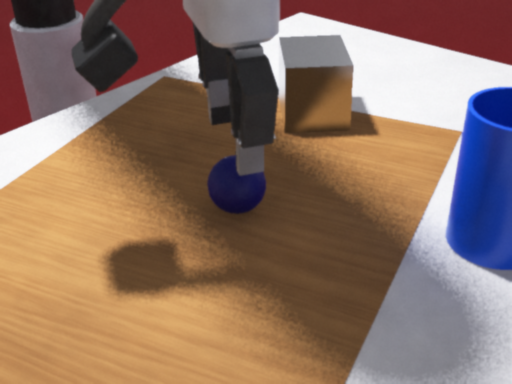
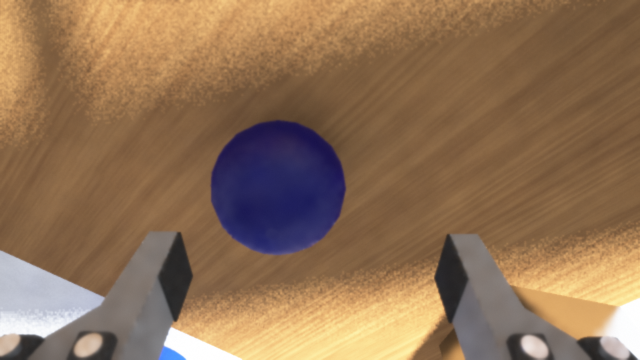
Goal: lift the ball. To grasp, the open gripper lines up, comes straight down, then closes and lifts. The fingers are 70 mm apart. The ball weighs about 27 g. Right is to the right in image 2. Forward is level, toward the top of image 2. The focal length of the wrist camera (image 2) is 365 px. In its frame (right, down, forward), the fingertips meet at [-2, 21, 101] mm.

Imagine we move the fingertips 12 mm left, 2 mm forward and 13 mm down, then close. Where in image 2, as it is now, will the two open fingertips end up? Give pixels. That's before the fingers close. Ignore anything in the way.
[158, 219] and [389, 221]

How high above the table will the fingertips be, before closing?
37 mm

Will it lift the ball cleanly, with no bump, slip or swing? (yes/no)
no
